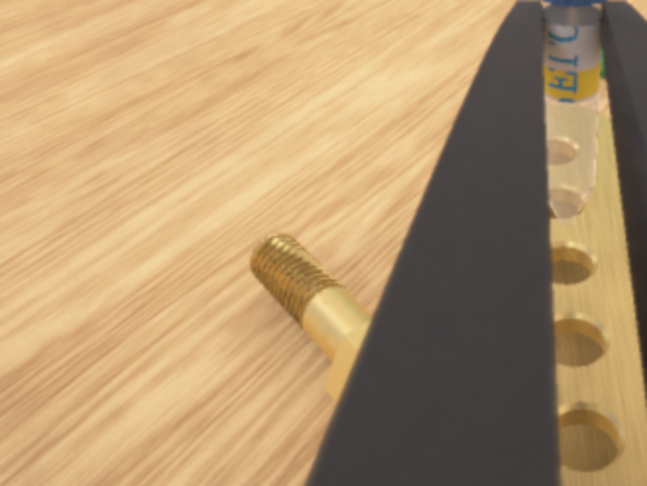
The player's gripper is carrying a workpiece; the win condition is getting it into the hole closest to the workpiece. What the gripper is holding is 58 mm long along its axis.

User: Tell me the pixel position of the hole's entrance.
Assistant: (564, 262)
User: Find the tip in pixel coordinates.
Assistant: (565, 221)
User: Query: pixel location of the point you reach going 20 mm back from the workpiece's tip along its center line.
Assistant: (568, 129)
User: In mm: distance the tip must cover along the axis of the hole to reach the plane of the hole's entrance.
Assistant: 9.6 mm
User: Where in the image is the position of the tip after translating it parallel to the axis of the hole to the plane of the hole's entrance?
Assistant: (564, 262)
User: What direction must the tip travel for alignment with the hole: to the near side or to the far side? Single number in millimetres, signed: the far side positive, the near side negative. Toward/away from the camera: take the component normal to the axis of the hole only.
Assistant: 0.0
